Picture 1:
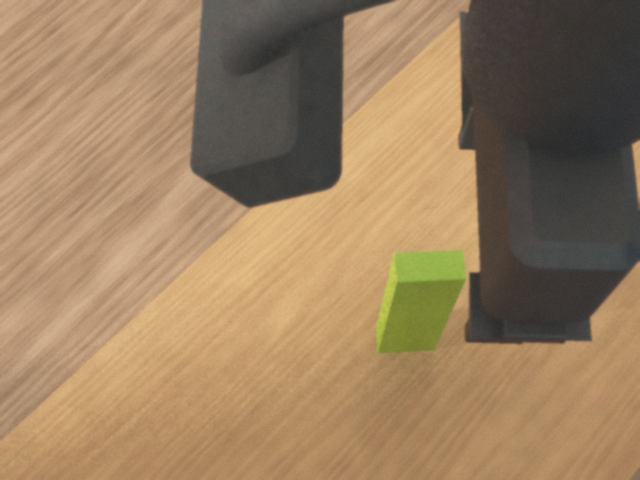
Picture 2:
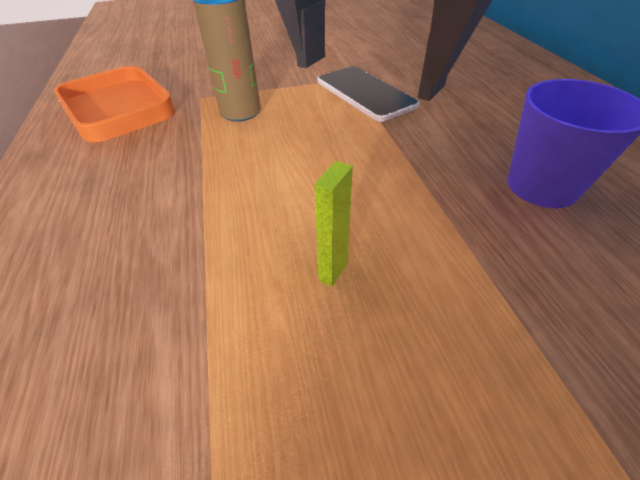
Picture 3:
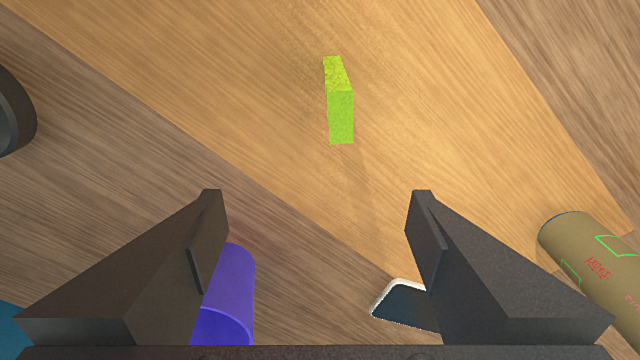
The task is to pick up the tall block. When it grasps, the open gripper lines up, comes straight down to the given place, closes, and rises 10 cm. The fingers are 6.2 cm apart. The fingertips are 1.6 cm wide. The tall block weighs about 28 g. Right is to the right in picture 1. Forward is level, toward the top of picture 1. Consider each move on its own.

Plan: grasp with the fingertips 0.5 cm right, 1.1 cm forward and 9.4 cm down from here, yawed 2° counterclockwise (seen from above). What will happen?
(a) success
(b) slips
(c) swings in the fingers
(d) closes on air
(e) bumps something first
a

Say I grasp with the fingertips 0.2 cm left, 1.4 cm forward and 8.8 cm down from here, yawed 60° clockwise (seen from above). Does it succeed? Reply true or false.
true

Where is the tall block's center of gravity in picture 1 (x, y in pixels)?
(416, 306)

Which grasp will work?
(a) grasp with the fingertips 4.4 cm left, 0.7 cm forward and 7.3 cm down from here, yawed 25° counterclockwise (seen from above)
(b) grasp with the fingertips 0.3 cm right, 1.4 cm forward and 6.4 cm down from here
(b)

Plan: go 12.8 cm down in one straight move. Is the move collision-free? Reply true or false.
false

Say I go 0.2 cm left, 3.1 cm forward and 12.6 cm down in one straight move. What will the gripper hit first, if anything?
The tall block

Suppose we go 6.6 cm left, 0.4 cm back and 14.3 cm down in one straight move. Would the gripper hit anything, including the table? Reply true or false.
false

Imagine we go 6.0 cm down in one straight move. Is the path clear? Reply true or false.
true

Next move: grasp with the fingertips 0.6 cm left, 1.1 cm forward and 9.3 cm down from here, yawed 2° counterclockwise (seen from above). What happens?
It's held firmly, and lifts cleanly.

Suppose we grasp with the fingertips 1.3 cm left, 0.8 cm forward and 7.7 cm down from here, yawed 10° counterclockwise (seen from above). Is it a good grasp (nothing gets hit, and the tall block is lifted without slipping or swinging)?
Yes

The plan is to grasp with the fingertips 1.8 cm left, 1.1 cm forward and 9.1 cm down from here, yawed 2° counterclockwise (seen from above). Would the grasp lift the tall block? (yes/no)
yes

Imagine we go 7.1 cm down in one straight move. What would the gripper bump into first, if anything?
Nothing
